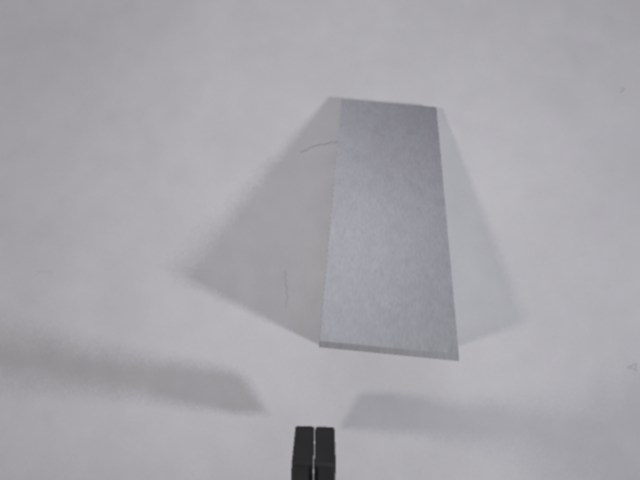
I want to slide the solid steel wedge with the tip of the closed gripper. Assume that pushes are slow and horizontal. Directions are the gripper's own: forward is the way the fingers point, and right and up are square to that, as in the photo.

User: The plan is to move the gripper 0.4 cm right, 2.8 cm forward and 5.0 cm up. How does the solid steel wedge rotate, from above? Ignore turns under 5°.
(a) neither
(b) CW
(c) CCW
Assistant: b

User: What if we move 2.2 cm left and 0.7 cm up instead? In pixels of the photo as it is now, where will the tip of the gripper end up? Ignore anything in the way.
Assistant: (248, 420)

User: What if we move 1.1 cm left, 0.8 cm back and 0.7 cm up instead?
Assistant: (278, 440)
